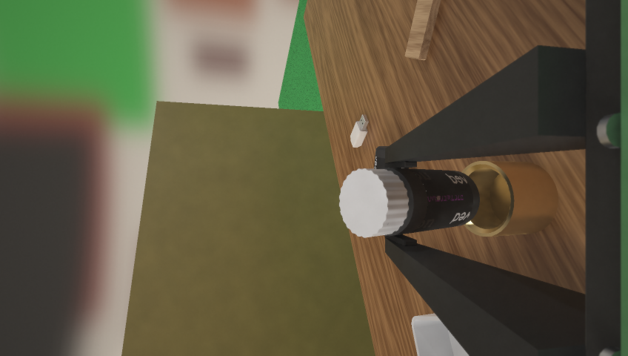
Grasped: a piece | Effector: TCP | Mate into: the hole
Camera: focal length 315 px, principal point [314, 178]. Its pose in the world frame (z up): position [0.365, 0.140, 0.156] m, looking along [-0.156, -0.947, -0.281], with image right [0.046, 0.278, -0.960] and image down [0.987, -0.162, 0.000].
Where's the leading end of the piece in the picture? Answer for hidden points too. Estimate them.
[453, 198]
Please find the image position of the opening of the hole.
[480, 198]
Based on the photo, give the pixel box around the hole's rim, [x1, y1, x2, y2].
[458, 168, 507, 229]
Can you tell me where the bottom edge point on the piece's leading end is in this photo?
[455, 222]
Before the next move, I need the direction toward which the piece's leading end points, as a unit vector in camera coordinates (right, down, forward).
[0.81, 0.01, 0.59]
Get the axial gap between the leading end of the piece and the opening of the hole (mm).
11.2
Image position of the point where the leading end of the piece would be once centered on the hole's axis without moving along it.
[462, 198]
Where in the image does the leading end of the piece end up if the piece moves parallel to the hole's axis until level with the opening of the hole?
[471, 197]
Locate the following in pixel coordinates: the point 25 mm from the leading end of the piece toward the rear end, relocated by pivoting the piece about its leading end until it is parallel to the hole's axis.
[412, 199]
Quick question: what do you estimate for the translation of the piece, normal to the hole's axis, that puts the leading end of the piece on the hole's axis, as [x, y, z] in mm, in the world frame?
[1.0, 6.4, 0.0]
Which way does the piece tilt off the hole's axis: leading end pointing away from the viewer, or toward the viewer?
away
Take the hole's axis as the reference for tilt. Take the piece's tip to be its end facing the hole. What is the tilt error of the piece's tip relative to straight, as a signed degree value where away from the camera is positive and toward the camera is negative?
+20°
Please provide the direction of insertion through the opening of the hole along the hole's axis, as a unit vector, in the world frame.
[0.00, 0.00, -1.00]
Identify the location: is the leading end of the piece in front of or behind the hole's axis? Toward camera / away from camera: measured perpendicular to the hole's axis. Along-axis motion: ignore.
behind
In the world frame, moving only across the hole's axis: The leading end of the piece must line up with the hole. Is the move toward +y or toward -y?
+y
